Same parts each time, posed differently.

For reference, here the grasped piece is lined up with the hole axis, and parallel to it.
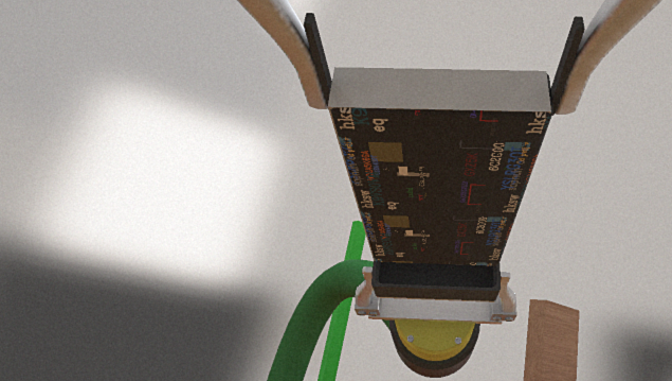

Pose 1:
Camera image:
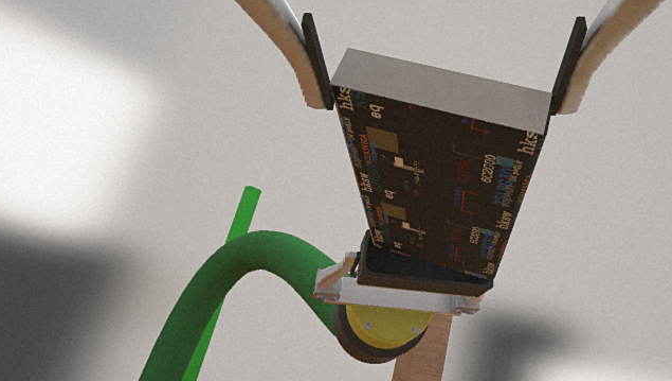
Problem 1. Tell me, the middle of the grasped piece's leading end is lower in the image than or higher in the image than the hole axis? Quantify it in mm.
1.3 mm higher
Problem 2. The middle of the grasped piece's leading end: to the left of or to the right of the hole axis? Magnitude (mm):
0.1 mm right
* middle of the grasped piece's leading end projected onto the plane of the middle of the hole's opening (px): (430, 256)

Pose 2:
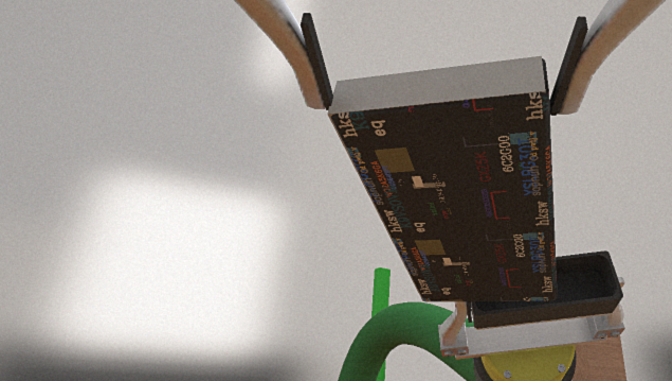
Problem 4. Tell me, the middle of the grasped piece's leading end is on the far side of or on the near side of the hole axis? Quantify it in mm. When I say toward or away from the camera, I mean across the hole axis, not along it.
8.9 mm to the near side
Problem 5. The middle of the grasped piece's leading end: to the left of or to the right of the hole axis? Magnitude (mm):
25.2 mm left
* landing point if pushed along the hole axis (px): (488, 289)

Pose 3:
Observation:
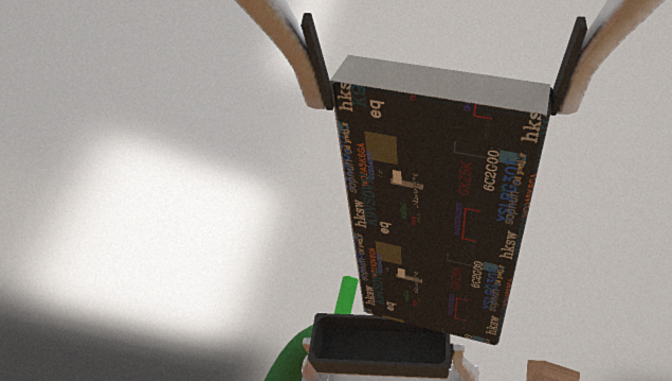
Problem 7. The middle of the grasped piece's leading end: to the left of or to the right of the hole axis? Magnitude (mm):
26.9 mm right
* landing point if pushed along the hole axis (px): (432, 333)

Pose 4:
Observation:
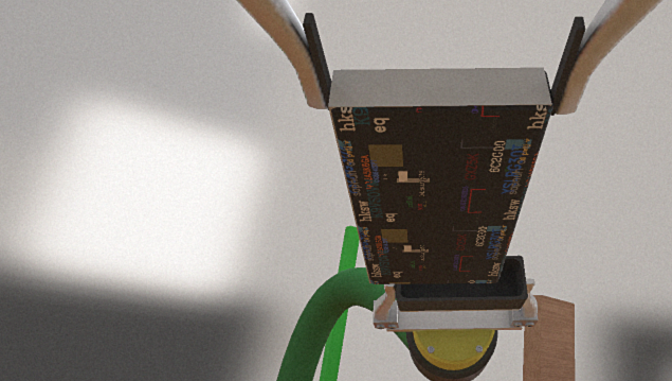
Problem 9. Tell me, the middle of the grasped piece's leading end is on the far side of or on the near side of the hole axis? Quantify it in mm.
5.5 mm to the near side
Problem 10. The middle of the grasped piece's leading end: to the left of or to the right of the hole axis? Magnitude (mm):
14.4 mm left
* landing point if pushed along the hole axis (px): (433, 284)
